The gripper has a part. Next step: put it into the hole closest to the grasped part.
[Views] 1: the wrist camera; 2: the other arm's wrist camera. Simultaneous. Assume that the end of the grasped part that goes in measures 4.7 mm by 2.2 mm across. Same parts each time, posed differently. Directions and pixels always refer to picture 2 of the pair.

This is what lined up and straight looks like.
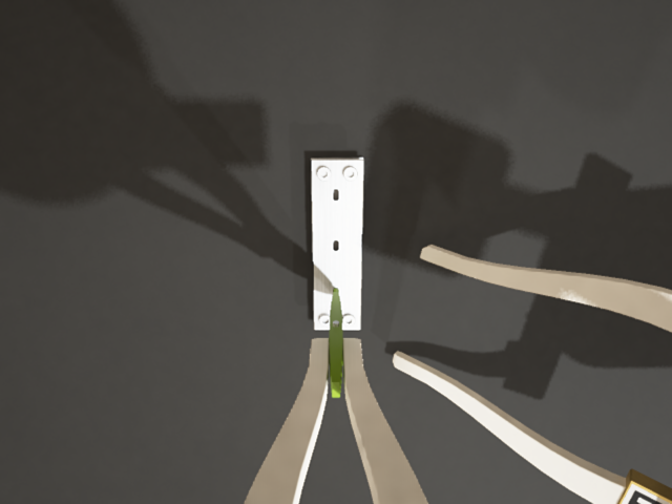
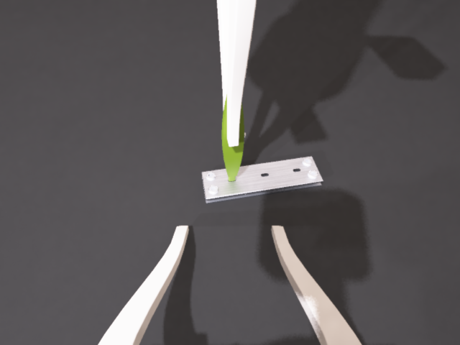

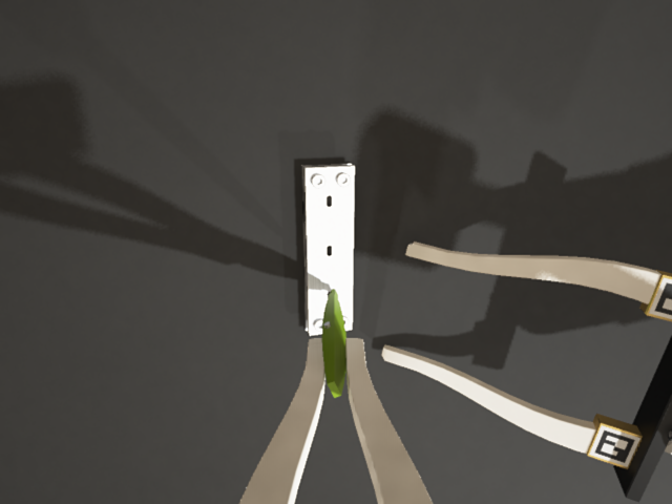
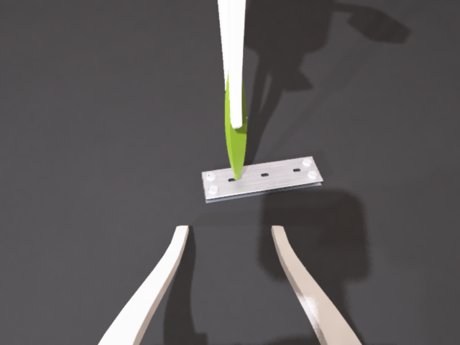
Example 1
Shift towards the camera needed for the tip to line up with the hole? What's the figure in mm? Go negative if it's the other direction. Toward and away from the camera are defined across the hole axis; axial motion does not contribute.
-0.7

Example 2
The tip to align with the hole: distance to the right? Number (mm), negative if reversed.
-3.4

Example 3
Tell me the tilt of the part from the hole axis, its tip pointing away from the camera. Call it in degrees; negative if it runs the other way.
-16

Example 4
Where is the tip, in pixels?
(237, 177)
